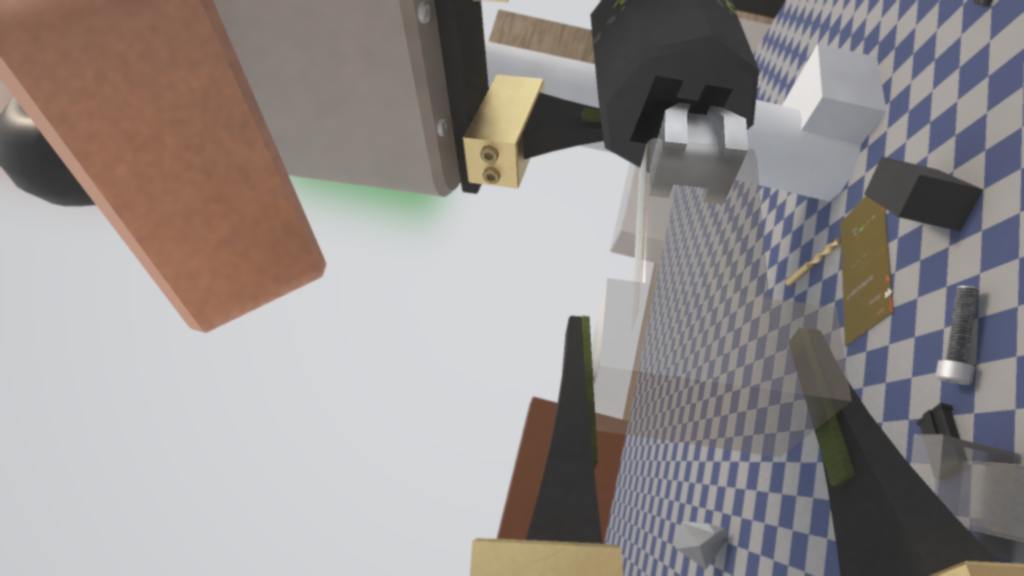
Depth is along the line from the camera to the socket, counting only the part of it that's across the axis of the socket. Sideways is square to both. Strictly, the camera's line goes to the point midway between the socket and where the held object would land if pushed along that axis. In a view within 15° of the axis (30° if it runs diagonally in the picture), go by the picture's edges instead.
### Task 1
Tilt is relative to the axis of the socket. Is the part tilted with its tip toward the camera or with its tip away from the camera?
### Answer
It's tilted 3° with its tip toward the camera.
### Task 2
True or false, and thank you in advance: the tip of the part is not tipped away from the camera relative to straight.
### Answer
True
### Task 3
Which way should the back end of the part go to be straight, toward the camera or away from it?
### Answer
Toward the camera, by 3°.
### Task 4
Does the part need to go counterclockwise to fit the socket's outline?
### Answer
No
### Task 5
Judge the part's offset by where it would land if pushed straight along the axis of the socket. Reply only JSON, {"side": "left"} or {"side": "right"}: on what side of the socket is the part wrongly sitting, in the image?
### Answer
{"side": "right"}
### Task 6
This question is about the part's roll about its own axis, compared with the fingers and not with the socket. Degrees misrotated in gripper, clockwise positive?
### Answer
-2°
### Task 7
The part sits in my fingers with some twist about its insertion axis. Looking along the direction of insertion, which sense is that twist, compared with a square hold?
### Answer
Counterclockwise
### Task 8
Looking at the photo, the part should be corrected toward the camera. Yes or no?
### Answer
No
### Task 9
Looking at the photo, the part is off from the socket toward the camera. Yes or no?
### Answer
Yes
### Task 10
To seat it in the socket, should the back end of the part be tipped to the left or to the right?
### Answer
right
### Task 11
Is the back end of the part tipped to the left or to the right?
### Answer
left
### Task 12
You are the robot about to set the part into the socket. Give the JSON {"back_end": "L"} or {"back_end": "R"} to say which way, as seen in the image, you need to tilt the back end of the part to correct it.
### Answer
{"back_end": "R"}
